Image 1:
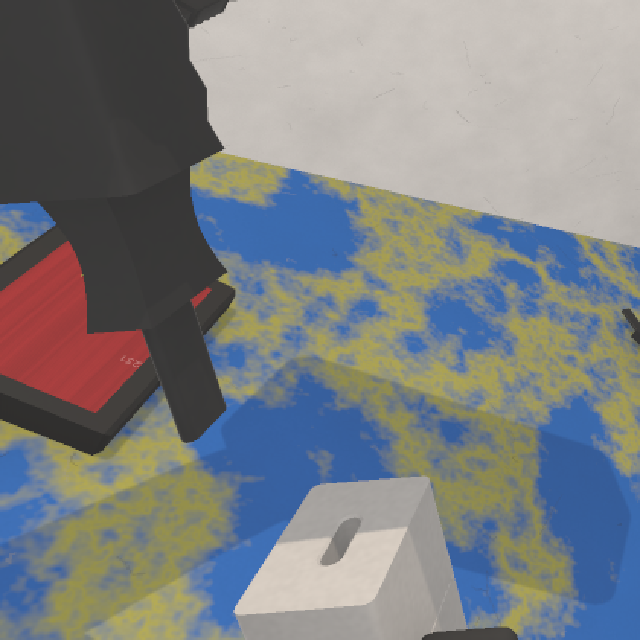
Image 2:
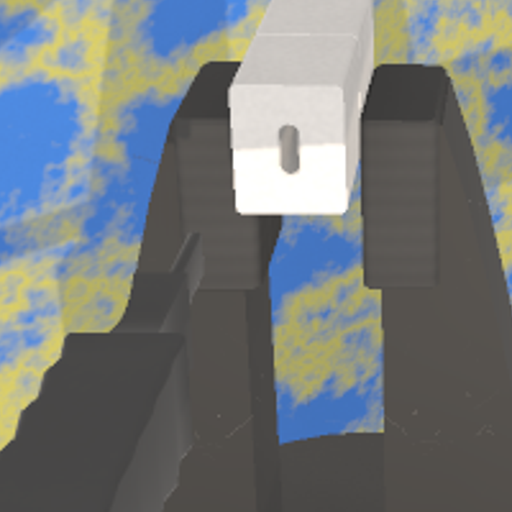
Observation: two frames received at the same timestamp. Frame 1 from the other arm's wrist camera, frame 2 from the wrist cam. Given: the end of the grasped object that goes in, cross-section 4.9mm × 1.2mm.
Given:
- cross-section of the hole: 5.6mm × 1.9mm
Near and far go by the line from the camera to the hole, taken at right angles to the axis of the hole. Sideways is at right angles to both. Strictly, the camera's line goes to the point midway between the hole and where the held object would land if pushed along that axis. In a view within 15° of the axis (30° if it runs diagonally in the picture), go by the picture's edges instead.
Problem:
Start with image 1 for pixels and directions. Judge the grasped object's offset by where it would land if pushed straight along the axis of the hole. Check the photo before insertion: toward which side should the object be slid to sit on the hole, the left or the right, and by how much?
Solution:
The right, 6.2 mm
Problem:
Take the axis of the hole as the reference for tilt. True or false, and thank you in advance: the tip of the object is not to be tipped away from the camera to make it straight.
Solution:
False
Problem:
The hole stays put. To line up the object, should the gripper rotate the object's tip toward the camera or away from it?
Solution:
Rotate the tip 3° away from the camera.
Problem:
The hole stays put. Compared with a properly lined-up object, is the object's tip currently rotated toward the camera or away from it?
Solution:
The tip is rotated 3° toward the camera.
